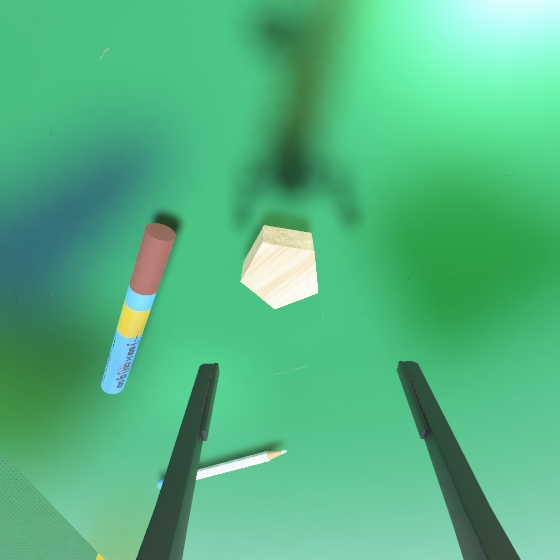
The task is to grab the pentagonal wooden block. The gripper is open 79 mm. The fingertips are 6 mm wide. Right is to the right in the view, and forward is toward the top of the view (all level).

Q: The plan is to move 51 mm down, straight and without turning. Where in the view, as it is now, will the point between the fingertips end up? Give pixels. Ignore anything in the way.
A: [302, 296]

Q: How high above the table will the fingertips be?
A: 21 mm

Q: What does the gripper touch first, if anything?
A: Nothing
